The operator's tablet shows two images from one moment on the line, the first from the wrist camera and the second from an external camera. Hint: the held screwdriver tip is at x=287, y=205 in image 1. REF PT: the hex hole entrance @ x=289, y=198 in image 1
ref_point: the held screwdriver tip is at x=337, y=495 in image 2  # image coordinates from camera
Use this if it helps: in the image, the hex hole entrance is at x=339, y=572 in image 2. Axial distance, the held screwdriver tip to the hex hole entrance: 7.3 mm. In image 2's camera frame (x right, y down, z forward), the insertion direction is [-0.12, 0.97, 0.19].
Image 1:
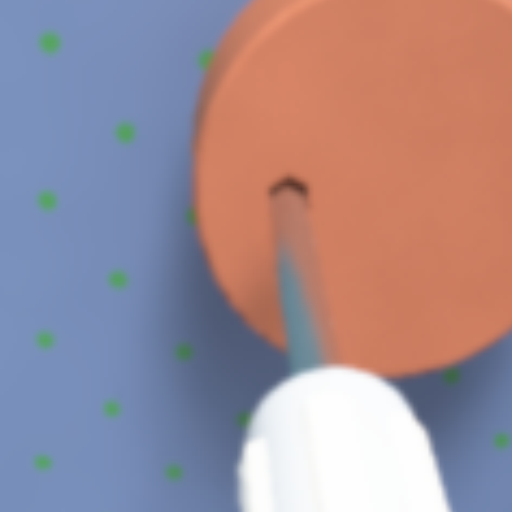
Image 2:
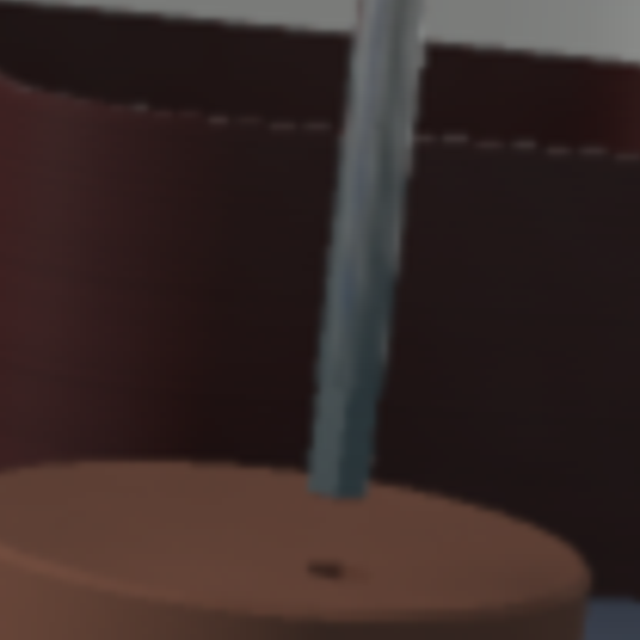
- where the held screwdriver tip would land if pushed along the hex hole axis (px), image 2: x=328, y=574
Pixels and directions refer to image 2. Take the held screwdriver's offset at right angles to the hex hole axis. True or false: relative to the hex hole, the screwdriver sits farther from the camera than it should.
False
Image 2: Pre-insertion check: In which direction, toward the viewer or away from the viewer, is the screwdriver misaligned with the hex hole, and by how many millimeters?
Toward the viewer, 1 mm
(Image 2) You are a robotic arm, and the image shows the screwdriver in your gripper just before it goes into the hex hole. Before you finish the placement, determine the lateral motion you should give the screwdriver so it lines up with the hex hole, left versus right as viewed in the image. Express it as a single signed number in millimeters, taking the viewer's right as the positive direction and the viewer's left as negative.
+1 mm
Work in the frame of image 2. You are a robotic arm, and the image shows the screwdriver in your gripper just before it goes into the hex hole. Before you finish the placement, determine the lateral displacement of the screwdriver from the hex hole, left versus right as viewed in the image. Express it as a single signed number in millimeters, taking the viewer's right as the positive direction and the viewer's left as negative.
-1 mm
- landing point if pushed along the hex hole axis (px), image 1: x=283, y=188
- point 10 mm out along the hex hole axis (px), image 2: x=351, y=463
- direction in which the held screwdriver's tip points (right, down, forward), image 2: [-0.12, 0.97, 0.19]
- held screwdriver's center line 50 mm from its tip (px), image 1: x=313, y=354
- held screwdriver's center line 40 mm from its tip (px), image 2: x=387, y=46
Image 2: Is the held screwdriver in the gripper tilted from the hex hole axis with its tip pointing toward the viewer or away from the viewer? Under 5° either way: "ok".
ok
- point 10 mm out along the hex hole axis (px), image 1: x=293, y=222
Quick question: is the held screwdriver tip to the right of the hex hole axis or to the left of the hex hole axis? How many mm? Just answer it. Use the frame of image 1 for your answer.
left, 1 mm
